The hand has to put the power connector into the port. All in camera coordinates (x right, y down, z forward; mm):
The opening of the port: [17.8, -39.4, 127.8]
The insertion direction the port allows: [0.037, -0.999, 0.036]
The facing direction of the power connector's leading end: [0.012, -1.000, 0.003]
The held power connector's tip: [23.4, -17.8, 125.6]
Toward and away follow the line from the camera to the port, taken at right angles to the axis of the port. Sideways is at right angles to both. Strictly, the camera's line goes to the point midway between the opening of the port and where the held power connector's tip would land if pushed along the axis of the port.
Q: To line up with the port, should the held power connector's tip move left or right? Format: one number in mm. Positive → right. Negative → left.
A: -6.6
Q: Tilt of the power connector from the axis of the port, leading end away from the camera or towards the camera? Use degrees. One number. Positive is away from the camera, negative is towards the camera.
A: -2
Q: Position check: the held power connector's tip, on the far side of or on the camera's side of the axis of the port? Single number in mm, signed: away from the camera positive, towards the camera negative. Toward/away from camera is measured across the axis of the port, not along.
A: -0.4
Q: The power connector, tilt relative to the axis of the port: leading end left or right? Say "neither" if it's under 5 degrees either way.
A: neither
